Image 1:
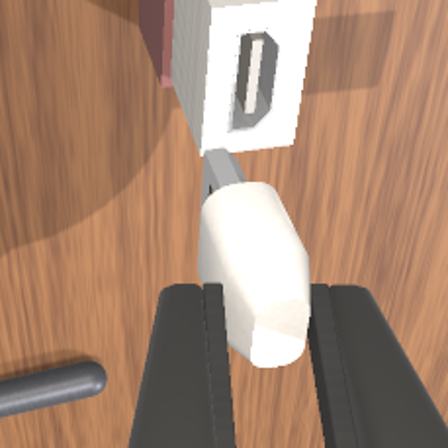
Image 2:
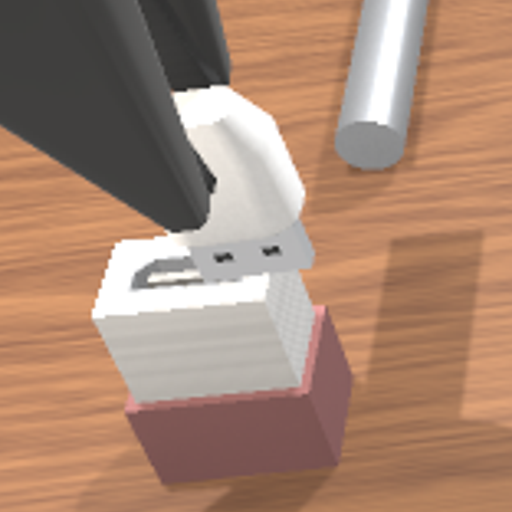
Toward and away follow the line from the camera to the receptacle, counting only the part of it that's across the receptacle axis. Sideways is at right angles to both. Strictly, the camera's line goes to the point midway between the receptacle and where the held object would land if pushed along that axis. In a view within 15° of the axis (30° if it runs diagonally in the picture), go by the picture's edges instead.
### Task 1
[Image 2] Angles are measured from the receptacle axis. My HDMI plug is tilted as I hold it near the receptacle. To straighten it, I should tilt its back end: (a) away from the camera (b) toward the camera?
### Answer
b
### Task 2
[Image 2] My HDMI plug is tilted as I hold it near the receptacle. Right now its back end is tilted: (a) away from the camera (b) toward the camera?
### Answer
a
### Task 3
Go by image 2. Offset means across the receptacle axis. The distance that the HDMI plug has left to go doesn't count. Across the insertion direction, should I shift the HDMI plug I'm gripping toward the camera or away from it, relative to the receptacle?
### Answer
I should shift it away from the camera.
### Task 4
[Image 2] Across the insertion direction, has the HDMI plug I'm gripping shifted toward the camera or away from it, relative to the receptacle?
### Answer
It has shifted toward the camera.
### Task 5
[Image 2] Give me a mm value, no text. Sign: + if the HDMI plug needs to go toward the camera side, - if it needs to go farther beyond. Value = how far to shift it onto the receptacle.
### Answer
-10.6
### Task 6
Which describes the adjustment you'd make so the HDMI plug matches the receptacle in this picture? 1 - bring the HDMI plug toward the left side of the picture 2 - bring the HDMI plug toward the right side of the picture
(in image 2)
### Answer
1
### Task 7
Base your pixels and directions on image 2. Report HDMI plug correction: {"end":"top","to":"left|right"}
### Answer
{"end":"top","to":"right"}
